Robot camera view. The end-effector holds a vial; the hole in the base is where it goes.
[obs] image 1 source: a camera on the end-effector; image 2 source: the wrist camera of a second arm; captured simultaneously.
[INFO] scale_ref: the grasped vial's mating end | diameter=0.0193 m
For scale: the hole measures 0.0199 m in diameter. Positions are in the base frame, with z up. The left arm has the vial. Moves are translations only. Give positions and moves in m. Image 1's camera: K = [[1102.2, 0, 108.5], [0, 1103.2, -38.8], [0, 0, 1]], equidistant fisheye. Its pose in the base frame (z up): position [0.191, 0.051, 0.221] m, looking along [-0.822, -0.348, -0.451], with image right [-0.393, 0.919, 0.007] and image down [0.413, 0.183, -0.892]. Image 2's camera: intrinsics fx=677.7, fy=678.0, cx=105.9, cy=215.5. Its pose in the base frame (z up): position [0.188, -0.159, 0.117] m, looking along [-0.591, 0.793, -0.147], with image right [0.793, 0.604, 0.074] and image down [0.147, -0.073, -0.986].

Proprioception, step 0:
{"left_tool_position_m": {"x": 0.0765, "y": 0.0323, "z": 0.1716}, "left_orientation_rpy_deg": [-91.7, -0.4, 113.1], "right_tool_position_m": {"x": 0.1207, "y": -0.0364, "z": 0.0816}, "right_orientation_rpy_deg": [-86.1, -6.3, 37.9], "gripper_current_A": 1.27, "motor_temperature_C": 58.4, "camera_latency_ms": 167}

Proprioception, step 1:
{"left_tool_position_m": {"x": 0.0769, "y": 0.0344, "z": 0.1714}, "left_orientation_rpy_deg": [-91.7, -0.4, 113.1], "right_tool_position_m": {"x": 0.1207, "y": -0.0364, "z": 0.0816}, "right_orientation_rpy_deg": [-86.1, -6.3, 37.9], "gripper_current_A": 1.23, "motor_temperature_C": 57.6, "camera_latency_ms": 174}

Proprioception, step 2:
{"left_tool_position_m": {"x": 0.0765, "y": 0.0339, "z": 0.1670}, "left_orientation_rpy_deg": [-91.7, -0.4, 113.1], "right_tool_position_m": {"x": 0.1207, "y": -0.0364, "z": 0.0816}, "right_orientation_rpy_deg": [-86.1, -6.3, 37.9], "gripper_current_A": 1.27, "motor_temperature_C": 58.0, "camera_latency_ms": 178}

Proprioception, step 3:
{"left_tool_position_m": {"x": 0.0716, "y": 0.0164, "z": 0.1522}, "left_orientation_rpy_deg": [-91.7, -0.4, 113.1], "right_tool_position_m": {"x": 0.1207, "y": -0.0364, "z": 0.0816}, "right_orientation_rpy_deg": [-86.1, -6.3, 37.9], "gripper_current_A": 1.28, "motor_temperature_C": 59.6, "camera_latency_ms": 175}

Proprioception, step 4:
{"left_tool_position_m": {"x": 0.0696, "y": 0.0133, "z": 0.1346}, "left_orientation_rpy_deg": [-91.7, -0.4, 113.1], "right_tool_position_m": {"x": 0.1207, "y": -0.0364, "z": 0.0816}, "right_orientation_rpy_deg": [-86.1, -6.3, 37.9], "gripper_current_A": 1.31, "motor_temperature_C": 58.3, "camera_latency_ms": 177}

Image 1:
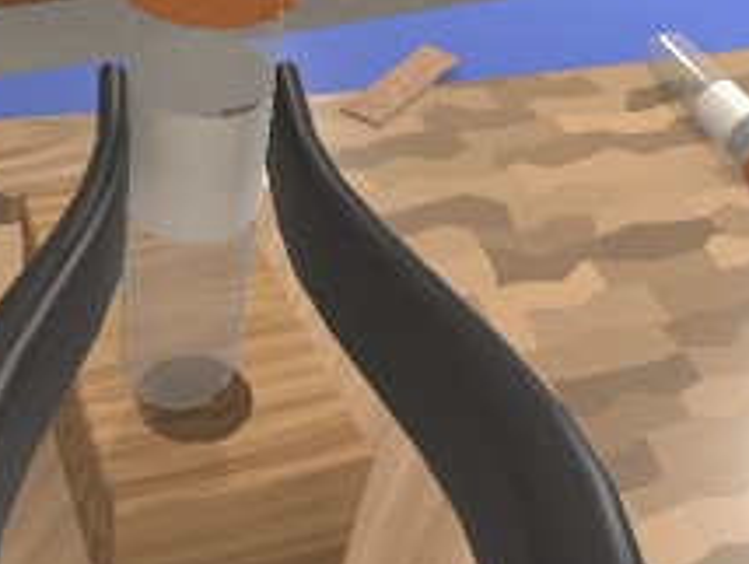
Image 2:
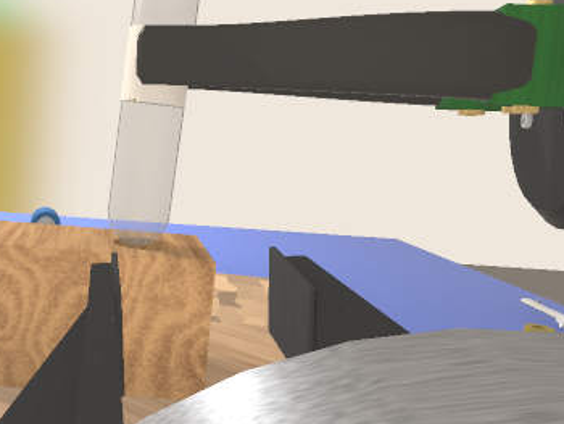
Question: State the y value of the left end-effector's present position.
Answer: 0.0133
